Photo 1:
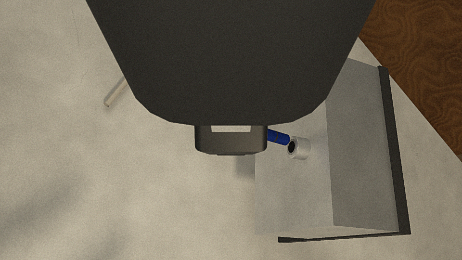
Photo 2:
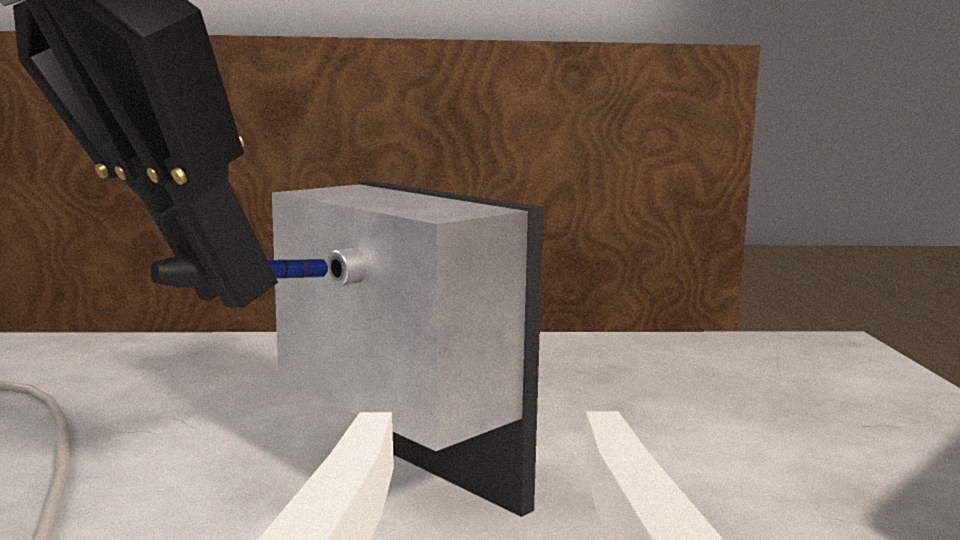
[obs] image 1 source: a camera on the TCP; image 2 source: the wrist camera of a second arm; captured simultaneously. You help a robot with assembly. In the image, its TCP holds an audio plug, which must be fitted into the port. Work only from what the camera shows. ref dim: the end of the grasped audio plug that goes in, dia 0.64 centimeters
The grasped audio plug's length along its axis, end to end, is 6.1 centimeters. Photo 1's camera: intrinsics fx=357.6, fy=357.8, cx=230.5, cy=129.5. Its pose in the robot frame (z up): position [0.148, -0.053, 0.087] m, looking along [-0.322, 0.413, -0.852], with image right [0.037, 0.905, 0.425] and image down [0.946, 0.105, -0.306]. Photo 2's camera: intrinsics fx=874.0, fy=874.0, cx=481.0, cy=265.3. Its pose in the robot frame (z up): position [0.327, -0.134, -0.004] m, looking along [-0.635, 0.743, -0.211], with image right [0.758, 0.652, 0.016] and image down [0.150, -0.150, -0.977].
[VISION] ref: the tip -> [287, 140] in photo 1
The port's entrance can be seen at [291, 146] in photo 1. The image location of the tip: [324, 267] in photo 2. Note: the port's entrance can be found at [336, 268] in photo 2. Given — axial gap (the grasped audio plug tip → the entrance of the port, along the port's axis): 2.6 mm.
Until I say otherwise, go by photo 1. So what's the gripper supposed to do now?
Tilt the audio plug's rear end 4° down in the image and 5° farther from the camera, pivoting on its tip. Shift the audio plug 3 mm down in the image and 1 mm closer to the camera. Then push it straight in.
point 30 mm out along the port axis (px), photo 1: [243, 137]
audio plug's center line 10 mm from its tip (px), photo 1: [273, 136]
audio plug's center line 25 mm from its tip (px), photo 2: [260, 269]
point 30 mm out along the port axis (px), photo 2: [260, 281]
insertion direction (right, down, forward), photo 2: [0.71, -0.14, 0.69]
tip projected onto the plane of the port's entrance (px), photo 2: [330, 266]
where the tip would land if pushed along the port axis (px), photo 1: [291, 141]

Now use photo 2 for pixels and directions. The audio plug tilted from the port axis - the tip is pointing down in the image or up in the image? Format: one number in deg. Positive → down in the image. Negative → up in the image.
7

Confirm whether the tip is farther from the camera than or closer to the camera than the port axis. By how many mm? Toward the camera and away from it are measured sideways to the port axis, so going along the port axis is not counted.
3 mm farther

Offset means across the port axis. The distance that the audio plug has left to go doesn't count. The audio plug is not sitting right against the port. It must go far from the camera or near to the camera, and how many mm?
Near to the camera, by 3 mm.
